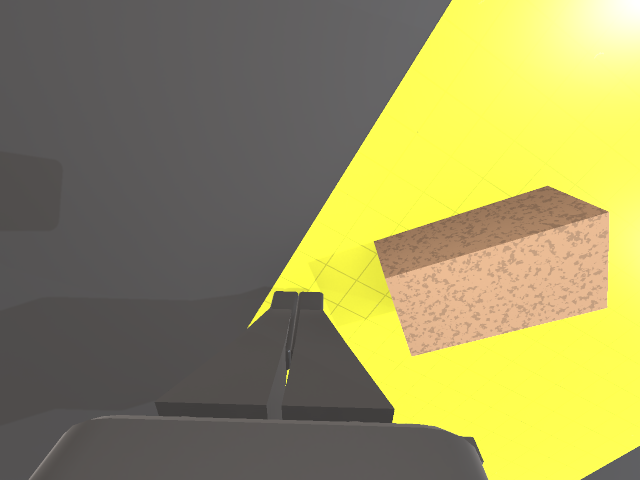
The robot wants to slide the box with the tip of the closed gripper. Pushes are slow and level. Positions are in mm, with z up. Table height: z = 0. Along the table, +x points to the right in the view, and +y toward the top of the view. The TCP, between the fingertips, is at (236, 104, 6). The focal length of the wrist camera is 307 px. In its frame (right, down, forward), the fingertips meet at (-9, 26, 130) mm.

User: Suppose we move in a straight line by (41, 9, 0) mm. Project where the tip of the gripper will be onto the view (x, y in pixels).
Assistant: (400, 284)

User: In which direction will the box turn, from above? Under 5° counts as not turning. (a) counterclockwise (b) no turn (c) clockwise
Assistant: b
